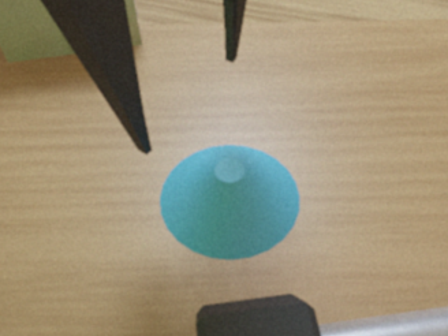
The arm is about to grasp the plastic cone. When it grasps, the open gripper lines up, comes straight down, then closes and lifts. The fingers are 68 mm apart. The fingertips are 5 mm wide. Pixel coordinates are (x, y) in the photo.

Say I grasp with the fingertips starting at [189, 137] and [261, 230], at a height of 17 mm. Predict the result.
It slips out of the fingers as they lift.
